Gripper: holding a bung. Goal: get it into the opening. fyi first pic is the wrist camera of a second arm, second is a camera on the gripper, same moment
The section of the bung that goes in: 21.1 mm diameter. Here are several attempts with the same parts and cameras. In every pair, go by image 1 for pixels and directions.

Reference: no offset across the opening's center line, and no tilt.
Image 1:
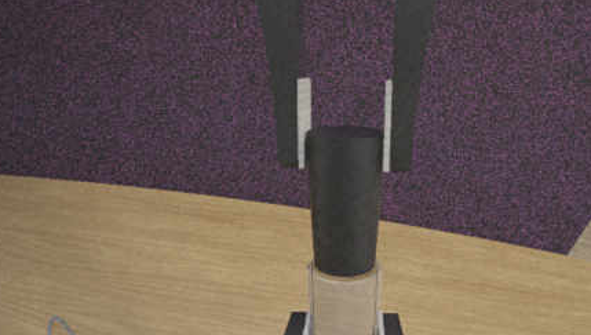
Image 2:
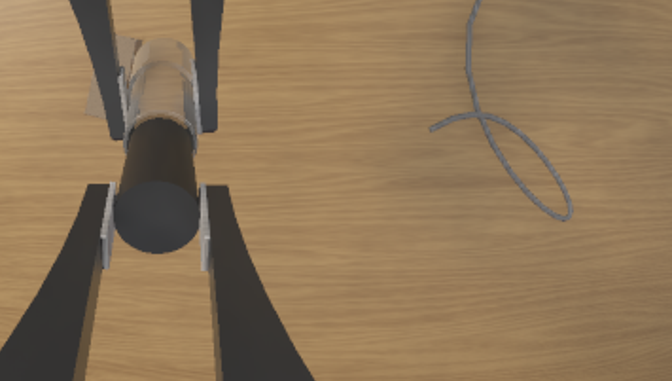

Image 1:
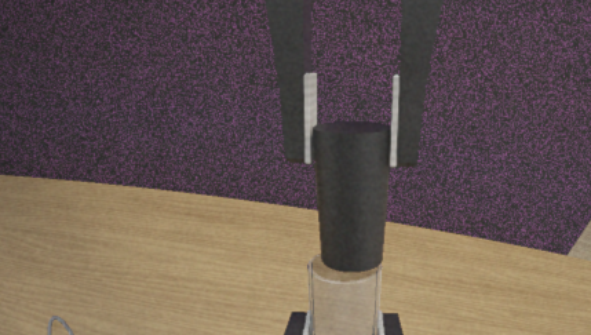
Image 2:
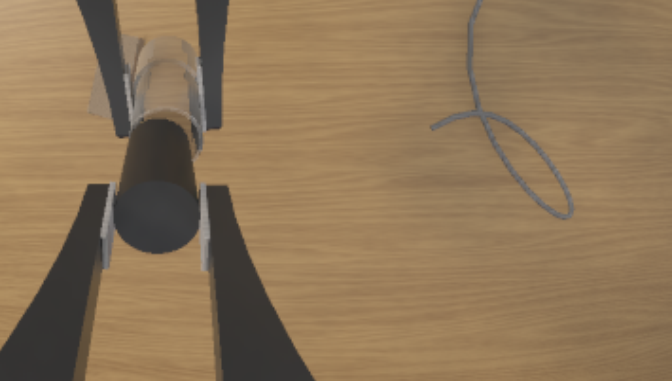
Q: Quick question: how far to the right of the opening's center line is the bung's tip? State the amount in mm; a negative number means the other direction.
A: +2
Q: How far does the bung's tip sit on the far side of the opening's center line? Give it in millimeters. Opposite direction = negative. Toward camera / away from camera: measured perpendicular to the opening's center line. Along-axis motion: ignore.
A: 0
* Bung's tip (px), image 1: (352, 257)
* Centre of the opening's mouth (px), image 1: (344, 264)
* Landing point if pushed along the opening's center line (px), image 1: (351, 264)

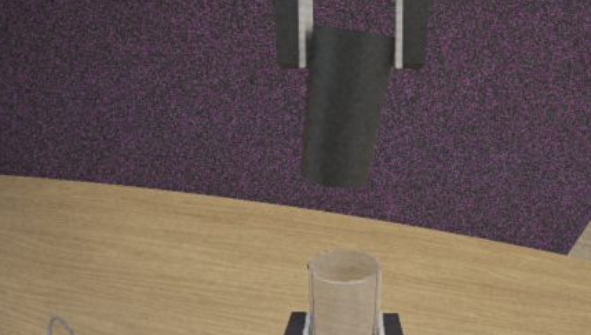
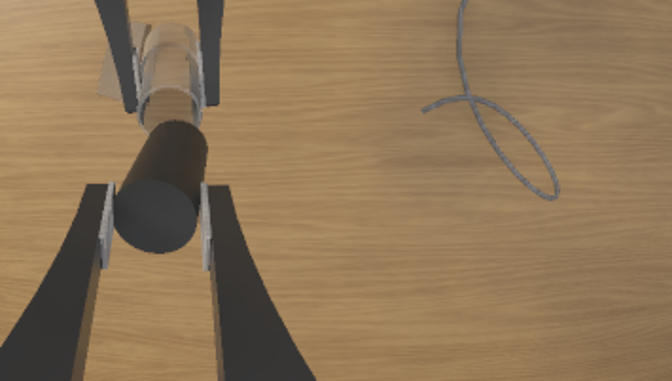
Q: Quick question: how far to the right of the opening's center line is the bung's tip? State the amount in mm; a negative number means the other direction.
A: -3
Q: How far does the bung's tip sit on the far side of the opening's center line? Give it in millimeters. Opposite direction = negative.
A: -2
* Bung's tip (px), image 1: (333, 175)
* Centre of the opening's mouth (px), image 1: (344, 264)
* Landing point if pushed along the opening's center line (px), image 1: (334, 267)

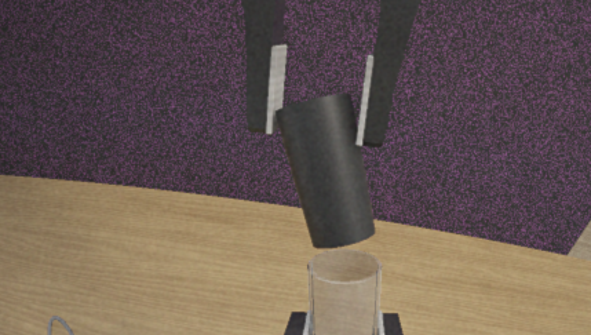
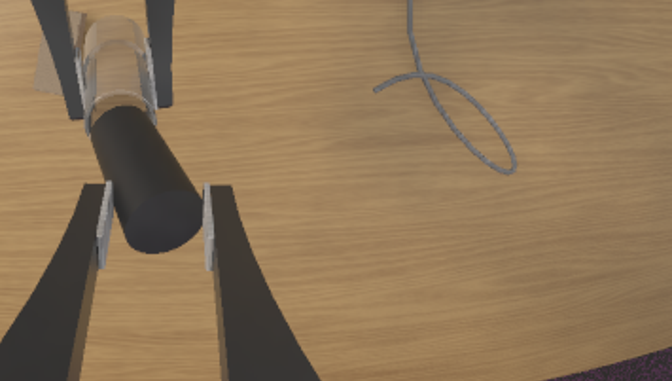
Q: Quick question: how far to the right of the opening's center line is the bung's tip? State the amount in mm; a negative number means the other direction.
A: 0
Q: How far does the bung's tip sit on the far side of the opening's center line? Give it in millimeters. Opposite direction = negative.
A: -3
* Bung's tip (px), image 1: (344, 238)
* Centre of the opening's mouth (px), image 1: (344, 264)
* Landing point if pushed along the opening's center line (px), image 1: (343, 268)
